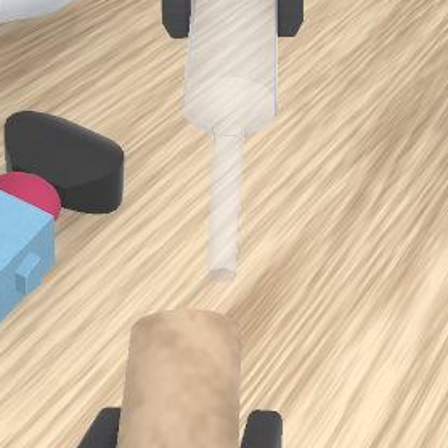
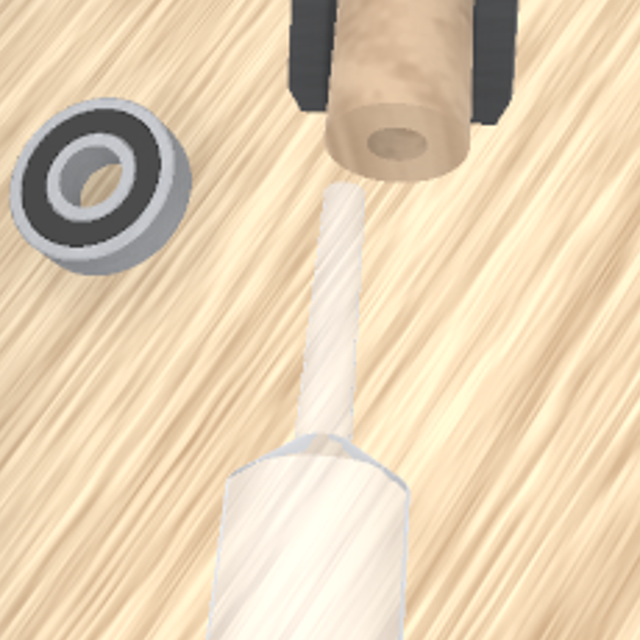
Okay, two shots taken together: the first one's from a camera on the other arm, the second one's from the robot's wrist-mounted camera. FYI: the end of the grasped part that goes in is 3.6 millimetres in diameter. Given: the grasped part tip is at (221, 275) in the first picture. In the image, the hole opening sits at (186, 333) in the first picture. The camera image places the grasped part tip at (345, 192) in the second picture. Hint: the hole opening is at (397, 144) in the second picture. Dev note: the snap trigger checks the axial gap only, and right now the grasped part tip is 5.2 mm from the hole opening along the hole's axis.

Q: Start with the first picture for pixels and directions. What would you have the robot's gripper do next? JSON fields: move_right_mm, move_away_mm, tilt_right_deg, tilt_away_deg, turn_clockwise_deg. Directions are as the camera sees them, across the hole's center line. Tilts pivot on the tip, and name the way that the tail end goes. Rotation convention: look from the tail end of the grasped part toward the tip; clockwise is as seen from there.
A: {"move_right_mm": -3.2, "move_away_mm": 2.1, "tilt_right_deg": 0, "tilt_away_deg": 0, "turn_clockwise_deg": 0}
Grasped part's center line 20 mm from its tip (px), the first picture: (229, 118)
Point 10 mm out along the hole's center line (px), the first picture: (193, 242)
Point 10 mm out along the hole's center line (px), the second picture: (389, 263)
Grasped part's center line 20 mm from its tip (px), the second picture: (320, 465)
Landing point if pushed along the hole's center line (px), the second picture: (350, 131)
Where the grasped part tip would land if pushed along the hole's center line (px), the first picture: (219, 324)
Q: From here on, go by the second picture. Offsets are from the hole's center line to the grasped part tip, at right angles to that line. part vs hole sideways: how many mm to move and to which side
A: 4 mm, right
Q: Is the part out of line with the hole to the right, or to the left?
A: left
